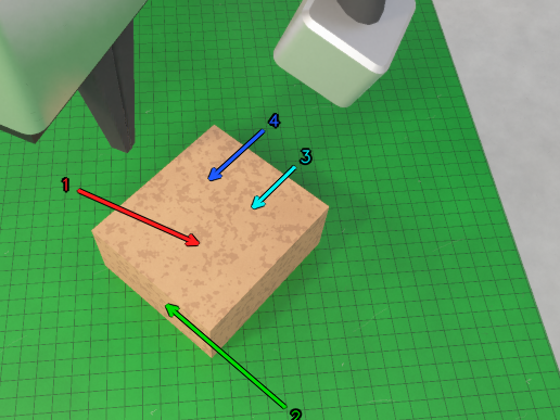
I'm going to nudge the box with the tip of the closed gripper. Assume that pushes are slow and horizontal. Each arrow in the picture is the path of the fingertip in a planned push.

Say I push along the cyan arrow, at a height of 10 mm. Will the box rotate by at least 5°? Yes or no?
No
